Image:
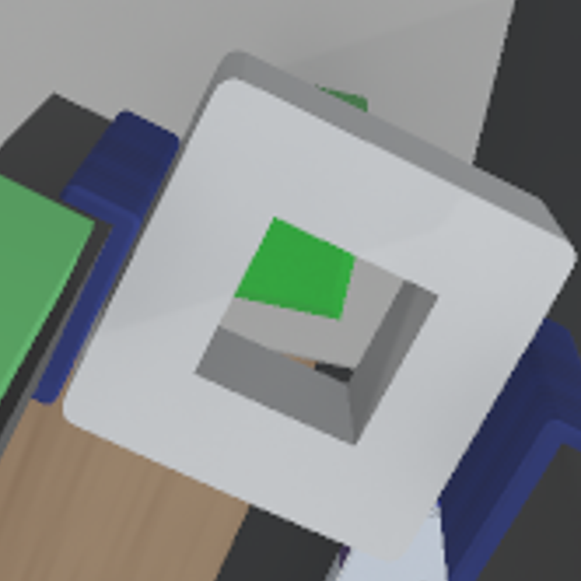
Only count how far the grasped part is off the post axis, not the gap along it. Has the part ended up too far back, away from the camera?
No
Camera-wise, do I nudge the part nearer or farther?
farther
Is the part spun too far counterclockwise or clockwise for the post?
Clockwise
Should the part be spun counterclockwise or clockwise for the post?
Counterclockwise
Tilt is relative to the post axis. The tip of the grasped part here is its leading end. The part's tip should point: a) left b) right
b
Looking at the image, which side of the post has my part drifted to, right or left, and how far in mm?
Right, 3 mm
